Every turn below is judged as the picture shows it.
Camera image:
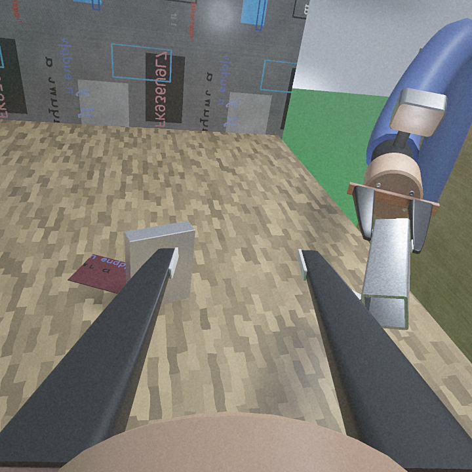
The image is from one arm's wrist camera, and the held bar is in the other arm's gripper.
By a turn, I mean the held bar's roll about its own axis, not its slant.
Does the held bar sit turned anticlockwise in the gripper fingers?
Yes
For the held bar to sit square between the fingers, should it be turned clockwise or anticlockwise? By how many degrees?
Clockwise, 21°
